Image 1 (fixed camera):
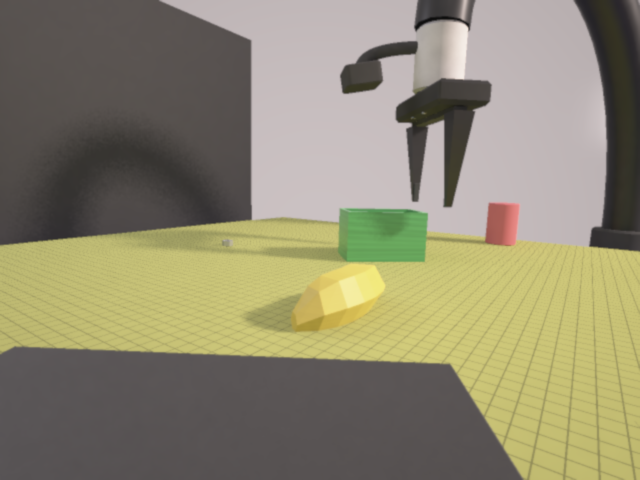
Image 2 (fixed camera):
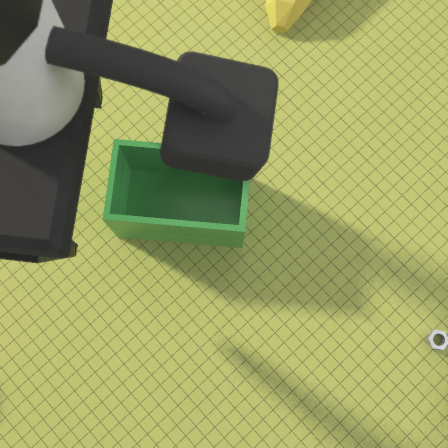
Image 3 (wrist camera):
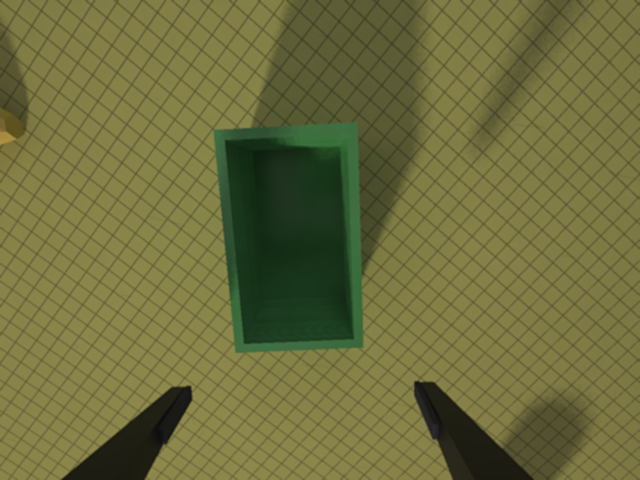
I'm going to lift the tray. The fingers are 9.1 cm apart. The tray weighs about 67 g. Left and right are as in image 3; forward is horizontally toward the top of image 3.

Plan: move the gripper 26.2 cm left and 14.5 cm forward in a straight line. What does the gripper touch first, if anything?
Nothing
